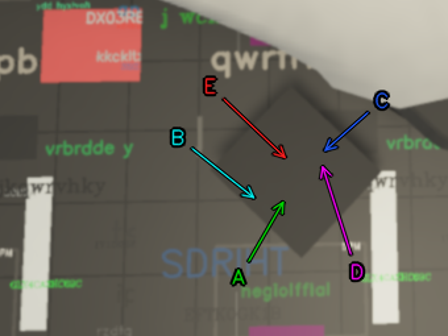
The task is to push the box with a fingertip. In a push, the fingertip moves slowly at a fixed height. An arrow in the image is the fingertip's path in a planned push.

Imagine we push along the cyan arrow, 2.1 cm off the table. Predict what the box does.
It slides, and turns counterclockwise by about 25° (seen from above).
